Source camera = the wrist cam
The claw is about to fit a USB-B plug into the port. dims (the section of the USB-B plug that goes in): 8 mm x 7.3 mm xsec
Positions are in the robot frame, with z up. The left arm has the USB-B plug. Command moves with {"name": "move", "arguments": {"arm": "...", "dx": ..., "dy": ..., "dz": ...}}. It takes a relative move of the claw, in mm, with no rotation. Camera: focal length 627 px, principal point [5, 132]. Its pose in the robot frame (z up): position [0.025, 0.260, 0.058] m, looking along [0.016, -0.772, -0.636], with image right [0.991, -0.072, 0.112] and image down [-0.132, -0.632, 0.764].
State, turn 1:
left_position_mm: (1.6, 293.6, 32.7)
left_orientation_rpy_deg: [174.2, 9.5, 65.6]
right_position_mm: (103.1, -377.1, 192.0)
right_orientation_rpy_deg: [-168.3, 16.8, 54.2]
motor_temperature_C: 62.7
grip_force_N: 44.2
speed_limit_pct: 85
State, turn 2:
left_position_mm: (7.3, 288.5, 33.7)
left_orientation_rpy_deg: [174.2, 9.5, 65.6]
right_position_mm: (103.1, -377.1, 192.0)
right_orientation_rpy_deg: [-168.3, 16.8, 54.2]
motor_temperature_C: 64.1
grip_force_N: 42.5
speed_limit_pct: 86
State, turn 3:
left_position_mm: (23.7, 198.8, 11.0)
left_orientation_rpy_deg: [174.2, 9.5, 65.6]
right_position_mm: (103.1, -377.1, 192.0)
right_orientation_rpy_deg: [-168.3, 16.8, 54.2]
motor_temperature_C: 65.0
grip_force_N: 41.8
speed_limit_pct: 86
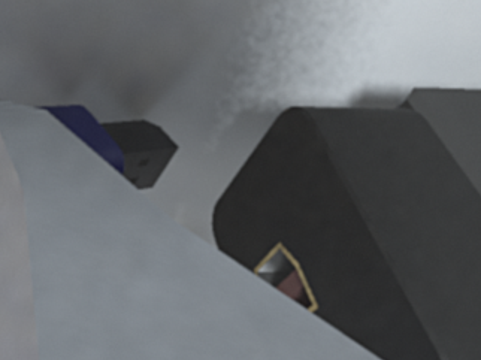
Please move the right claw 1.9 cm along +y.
{"name": "move", "arguments": {"arm": "right", "dx": 0.0, "dy": 19.0, "dz": 0.0}}
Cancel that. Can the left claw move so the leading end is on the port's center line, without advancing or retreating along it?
{"name": "move", "arguments": {"arm": "left", "dx": 0.8, "dy": 3.4, "dz": 23.9}}
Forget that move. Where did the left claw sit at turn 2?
(7.3, 288.5, 33.7)
